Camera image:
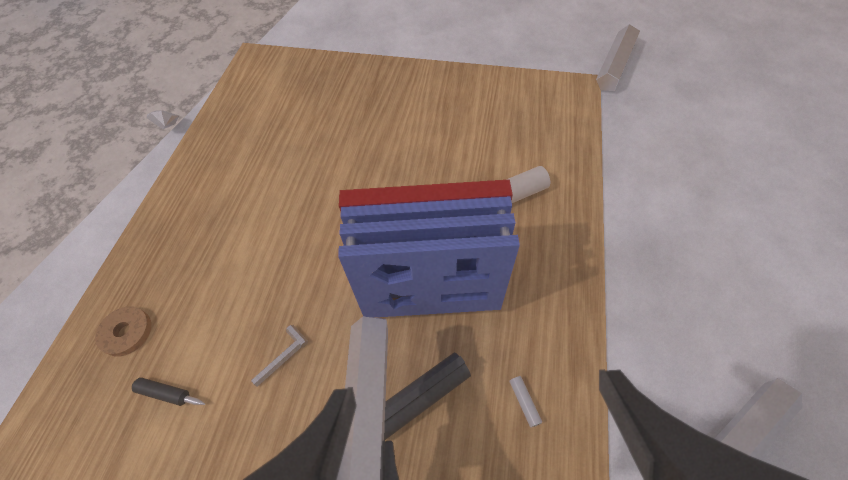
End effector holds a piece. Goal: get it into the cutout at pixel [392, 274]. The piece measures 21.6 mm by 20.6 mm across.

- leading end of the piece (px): (371, 325)
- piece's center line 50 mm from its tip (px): (365, 415)
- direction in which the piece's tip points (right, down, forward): [-0.02, -0.77, 0.63]
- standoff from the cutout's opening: 26.4 mm
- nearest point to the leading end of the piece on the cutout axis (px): (393, 317)
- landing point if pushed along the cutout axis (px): (371, 283)
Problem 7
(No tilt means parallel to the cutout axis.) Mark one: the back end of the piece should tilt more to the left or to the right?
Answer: right
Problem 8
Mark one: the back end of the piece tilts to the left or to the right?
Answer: left
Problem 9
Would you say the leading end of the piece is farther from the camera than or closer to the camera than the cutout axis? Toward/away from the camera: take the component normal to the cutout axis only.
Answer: farther
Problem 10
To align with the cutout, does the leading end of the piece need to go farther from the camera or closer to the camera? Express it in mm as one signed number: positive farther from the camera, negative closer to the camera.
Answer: -11.1
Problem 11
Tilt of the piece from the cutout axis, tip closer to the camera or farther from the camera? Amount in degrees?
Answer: farther, 8 degrees
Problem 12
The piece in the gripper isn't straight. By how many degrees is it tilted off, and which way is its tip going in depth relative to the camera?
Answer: 8°, tip away from the camera
